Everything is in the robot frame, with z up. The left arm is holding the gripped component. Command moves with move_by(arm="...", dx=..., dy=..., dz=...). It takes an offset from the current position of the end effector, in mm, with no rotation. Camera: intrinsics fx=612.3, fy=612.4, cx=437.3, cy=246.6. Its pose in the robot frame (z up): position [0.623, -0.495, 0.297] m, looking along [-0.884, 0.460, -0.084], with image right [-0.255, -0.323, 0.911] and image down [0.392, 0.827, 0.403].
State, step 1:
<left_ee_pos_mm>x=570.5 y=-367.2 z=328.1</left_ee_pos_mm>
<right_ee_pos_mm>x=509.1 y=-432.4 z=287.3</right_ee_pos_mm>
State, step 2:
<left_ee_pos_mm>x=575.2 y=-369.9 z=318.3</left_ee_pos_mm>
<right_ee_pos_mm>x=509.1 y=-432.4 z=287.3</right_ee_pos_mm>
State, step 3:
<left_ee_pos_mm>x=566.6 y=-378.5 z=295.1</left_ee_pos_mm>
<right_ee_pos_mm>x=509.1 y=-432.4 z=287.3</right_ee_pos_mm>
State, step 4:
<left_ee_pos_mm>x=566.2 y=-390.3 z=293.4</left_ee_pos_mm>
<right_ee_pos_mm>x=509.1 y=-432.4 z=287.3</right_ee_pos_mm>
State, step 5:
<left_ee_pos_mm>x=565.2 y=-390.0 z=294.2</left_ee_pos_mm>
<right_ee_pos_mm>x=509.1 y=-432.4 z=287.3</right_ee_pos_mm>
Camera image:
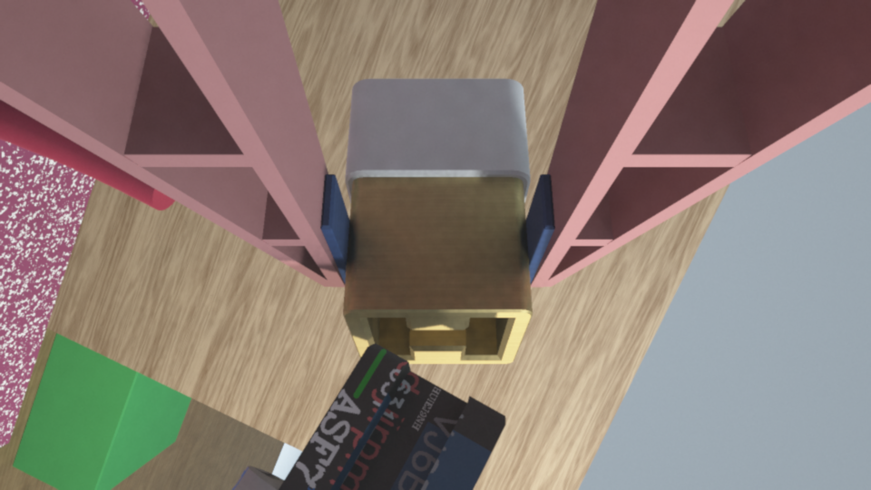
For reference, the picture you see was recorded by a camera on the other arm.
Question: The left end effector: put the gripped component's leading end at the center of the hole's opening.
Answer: move_by(arm="left", dx=-12.5, dy=-1.7, dz=-4.5)

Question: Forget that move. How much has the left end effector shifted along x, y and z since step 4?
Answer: x=-1.0 y=0.3 z=0.8

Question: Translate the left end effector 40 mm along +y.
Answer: move_by(arm="left", dx=0.0, dy=40.0, dz=0.0)
